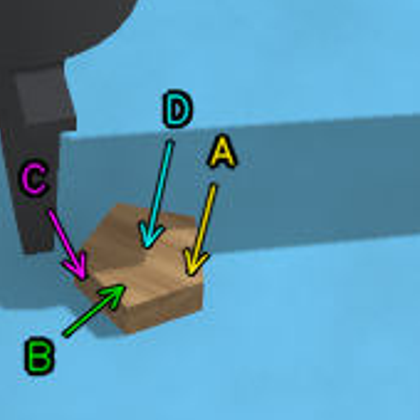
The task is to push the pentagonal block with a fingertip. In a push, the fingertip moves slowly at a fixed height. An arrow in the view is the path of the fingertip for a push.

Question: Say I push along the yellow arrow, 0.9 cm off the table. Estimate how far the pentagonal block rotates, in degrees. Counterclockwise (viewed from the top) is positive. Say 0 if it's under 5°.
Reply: -34

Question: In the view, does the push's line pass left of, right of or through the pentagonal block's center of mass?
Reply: Right of it

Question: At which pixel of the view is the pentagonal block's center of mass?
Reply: (143, 266)

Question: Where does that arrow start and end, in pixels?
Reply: From (214, 186) to (191, 272)
